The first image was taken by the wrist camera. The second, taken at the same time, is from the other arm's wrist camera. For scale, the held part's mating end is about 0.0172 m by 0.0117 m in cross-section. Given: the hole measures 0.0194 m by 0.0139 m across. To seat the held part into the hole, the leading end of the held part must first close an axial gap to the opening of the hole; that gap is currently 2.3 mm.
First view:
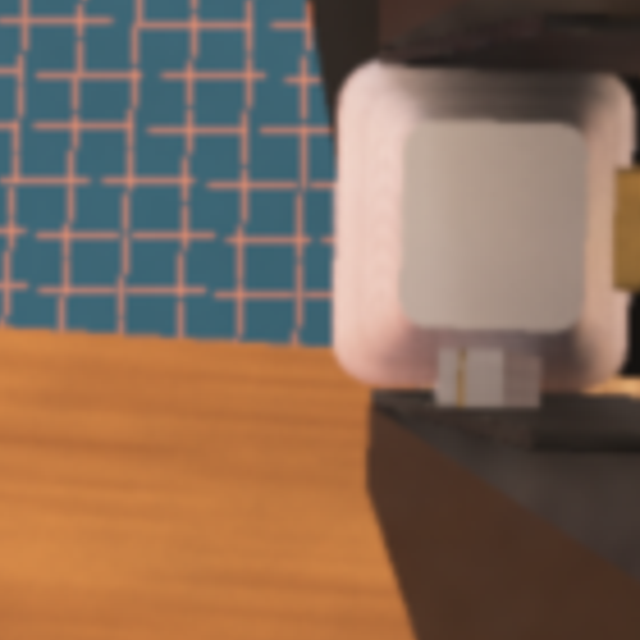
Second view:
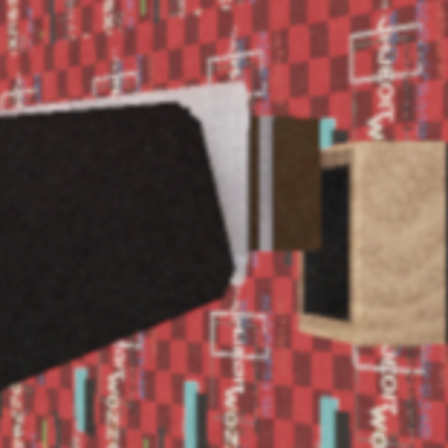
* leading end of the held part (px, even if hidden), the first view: (479, 225)
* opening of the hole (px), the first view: (560, 224)
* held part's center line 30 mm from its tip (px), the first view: (490, 225)
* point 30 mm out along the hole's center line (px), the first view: (589, 223)
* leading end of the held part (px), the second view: (300, 186)
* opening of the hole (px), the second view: (325, 242)
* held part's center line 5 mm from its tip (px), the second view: (246, 185)
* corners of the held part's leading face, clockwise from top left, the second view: (282, 130), (321, 120), (320, 247), (281, 246)
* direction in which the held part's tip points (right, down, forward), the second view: [0.97, 0.01, 0.25]
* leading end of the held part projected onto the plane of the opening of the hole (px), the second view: (325, 186)
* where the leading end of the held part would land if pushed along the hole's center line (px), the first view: (478, 225)
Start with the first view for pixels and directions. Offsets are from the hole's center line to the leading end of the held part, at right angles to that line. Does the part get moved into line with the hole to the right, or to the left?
right
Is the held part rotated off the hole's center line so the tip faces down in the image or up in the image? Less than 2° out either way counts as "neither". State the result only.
neither
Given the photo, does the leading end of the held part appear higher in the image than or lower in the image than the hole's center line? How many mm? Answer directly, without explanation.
lower, 0.1 mm
